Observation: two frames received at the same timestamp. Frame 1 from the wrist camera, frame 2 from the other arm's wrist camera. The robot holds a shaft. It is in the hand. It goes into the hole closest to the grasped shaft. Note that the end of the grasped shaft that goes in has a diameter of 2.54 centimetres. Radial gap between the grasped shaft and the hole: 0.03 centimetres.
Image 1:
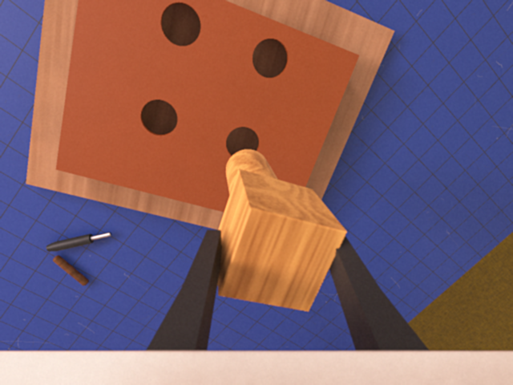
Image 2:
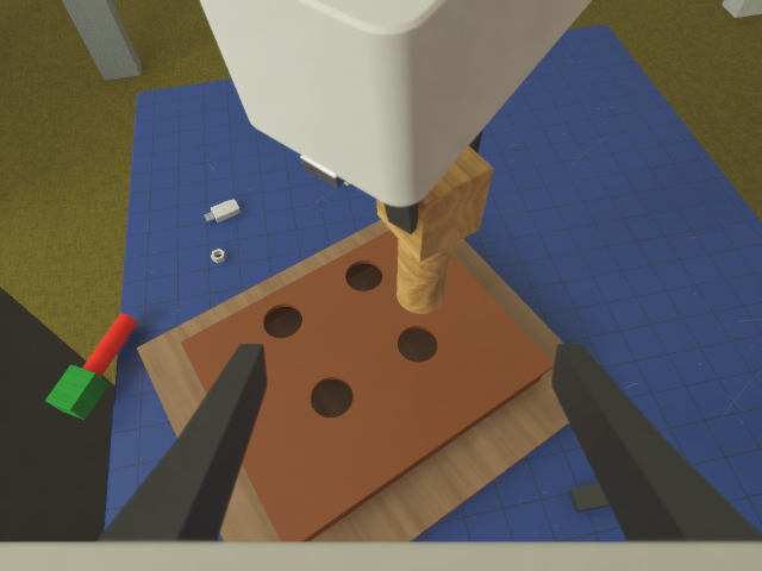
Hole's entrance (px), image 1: (242, 143)
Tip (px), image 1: (247, 170)
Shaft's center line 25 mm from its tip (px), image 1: (252, 185)
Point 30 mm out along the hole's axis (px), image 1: (246, 153)
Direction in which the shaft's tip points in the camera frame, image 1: [-0.14, -0.38, 0.92]
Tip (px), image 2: (420, 293)
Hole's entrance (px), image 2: (417, 343)
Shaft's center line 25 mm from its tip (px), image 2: (423, 266)
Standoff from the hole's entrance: 0.0648 m
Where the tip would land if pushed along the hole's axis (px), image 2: (416, 347)
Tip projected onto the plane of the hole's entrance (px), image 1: (239, 145)
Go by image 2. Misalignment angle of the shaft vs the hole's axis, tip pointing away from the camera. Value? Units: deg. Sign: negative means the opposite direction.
-1
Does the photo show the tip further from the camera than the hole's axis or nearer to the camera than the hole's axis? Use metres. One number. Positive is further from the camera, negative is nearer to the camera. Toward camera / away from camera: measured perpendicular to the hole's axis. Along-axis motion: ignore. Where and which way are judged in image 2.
-0.0028
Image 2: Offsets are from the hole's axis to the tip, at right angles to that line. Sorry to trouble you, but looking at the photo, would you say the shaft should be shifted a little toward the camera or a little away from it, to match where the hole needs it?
away
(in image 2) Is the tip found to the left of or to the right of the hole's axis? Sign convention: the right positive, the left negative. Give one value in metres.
-0.0006
